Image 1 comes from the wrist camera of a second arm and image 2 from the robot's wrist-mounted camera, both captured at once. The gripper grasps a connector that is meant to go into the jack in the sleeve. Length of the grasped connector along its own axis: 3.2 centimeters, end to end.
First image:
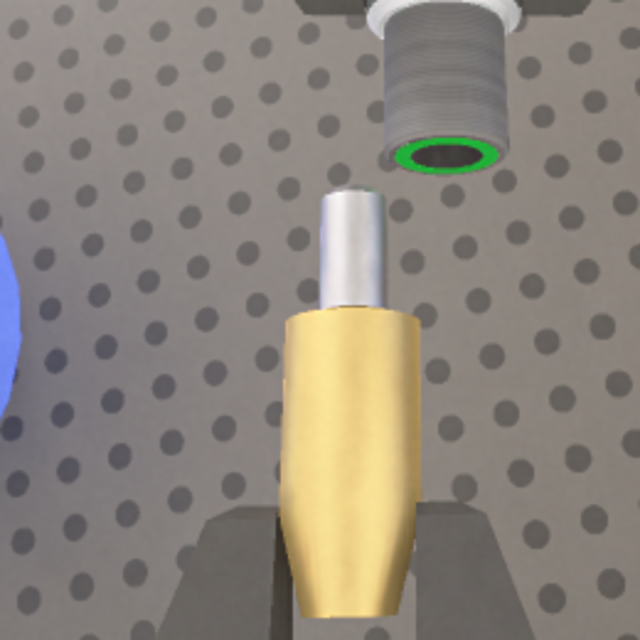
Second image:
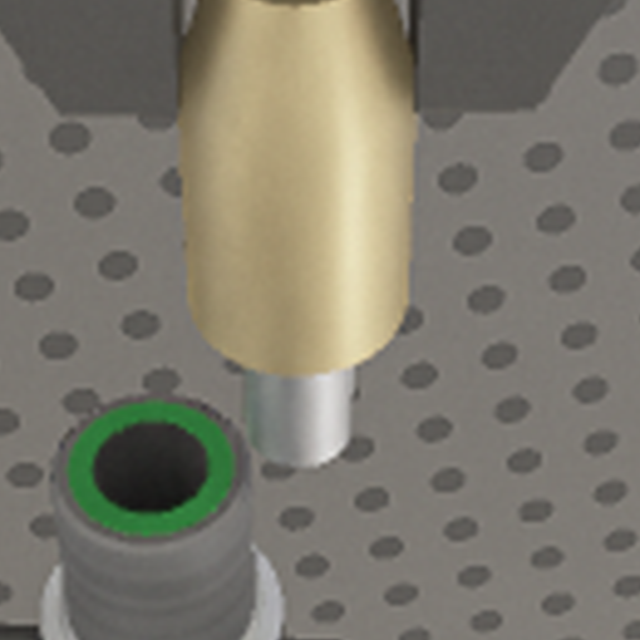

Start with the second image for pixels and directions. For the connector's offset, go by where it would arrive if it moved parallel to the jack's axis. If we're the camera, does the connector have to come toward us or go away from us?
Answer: away from us

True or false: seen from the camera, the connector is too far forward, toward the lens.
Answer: True
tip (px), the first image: x=354, y=192
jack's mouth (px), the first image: x=446, y=156
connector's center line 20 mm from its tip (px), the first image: x=351, y=440
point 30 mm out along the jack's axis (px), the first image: x=455, y=536
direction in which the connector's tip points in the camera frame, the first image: [-0.02, -0.91, 0.41]
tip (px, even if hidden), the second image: x=299, y=434
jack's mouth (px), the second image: x=150, y=467
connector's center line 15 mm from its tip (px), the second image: x=297, y=234
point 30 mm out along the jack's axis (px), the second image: x=118, y=42
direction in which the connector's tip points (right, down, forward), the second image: [0.01, 0.71, 0.70]
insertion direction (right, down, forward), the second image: [0.01, 0.71, 0.70]
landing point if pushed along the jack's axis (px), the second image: x=299, y=469
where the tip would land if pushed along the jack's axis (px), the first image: x=354, y=158
